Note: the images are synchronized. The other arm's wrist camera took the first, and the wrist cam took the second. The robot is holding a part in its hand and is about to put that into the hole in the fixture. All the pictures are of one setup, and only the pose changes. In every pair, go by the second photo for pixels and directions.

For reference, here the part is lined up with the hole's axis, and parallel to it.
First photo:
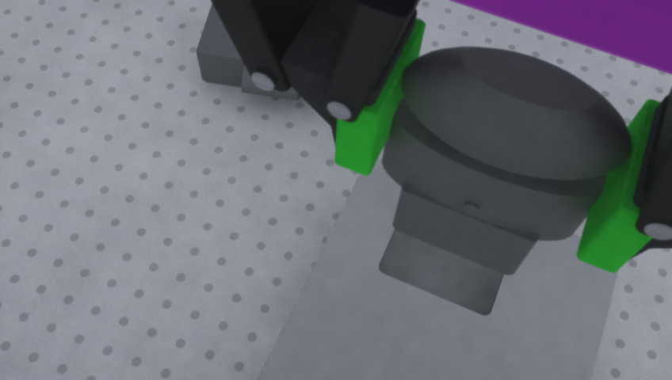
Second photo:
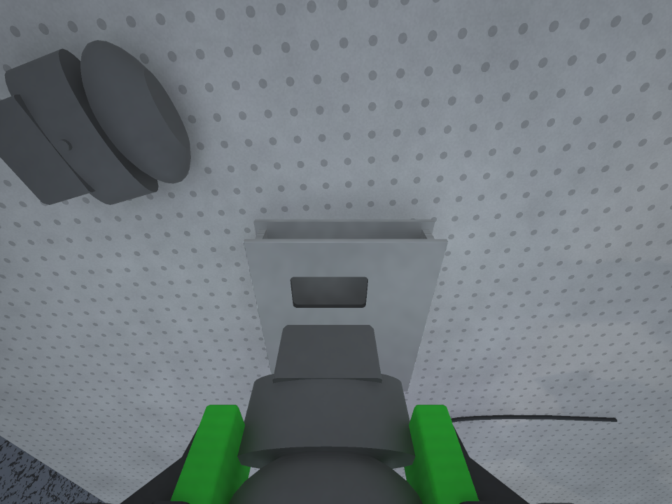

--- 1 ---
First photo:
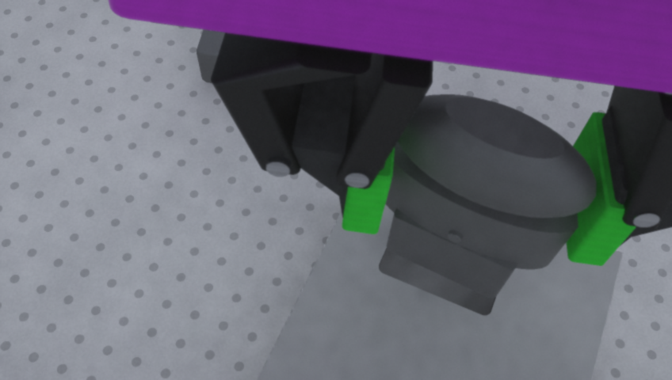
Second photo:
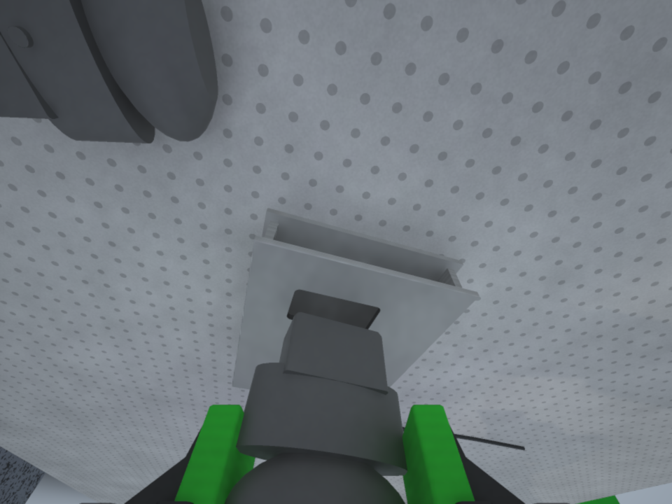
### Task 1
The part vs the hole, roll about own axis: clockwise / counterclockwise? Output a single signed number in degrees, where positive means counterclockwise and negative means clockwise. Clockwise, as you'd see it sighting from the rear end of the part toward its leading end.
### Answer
-3
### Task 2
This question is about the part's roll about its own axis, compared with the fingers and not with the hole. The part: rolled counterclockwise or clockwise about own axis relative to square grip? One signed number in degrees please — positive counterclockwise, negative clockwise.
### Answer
-20
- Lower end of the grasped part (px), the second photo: (332, 334)
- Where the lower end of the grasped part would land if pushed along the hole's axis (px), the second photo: (333, 312)
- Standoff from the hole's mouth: 9 mm

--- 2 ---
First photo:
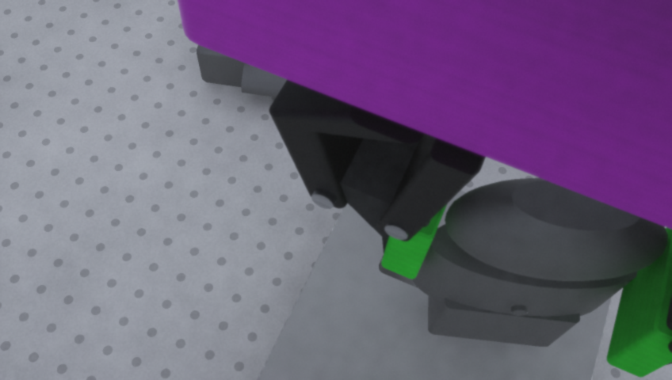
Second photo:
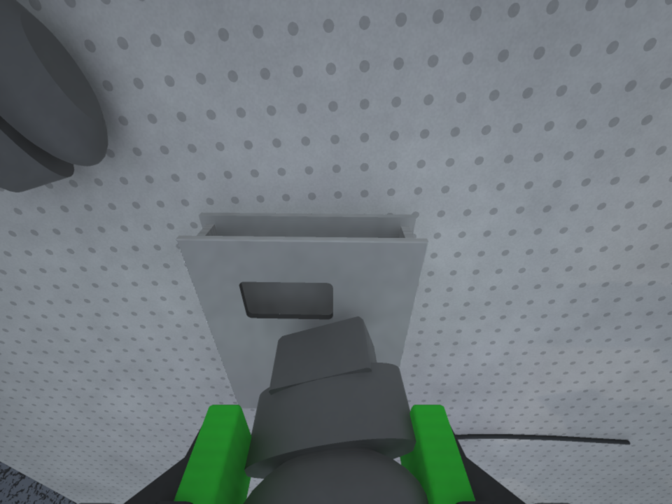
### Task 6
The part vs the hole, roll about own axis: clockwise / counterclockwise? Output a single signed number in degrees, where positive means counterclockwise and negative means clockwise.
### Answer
+19
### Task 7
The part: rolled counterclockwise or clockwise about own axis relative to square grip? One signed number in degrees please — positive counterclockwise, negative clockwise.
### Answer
+19
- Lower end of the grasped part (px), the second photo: (326, 340)
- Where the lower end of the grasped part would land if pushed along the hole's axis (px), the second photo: (327, 323)
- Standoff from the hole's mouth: 8 mm

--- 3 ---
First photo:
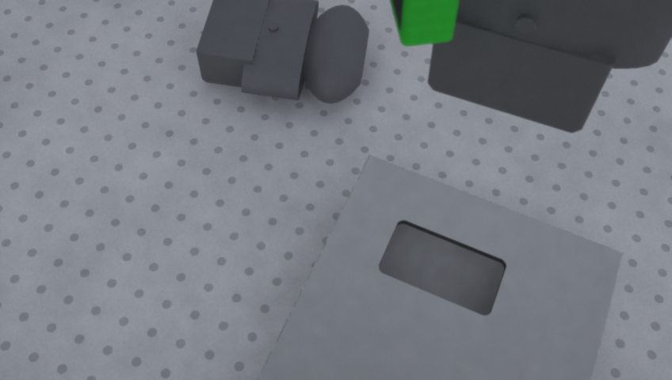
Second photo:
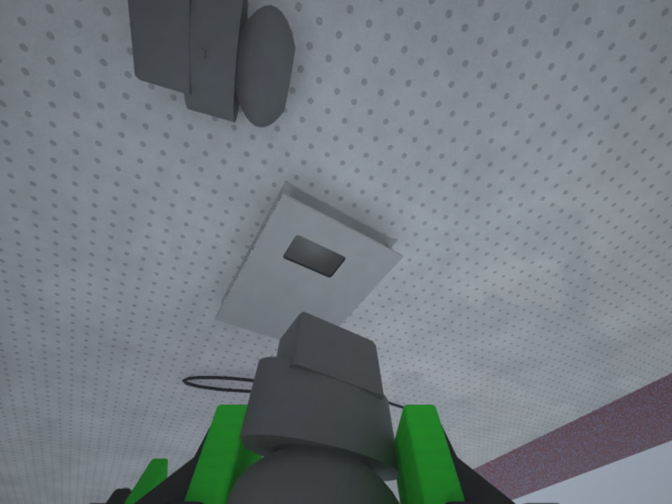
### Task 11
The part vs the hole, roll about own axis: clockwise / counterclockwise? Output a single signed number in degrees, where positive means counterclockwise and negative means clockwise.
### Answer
0
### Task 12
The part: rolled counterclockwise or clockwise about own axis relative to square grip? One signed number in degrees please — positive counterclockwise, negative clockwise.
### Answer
-32
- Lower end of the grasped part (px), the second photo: (328, 339)
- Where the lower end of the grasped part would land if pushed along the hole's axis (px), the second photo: (322, 240)
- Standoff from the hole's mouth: 65 mm
